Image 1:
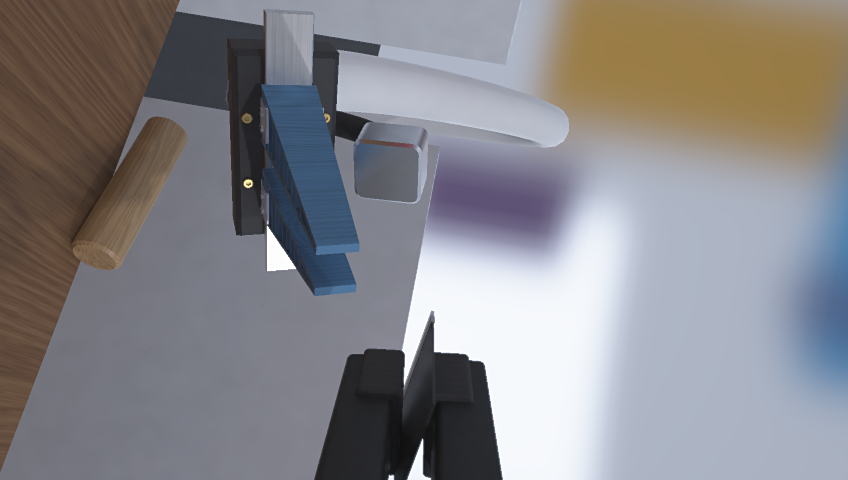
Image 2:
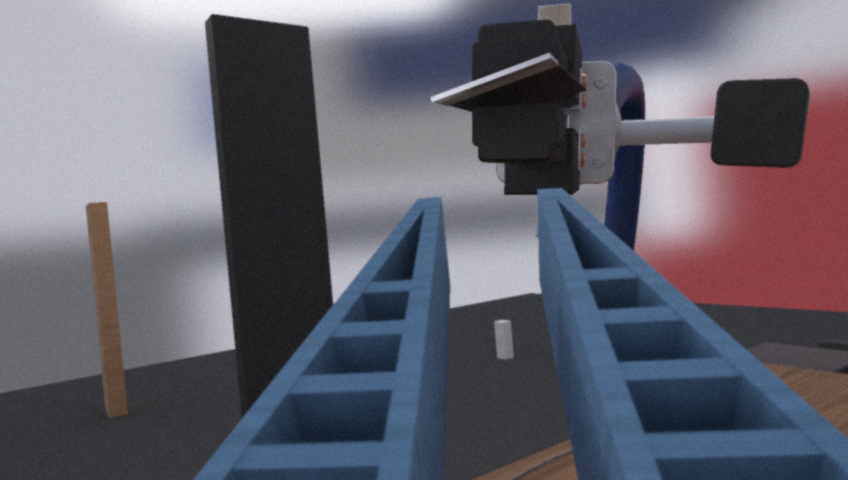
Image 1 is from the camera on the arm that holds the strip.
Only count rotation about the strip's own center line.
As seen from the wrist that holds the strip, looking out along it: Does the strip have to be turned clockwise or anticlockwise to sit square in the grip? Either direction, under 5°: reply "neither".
Anticlockwise

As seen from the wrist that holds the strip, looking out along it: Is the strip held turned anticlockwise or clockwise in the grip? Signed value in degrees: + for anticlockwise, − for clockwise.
-16
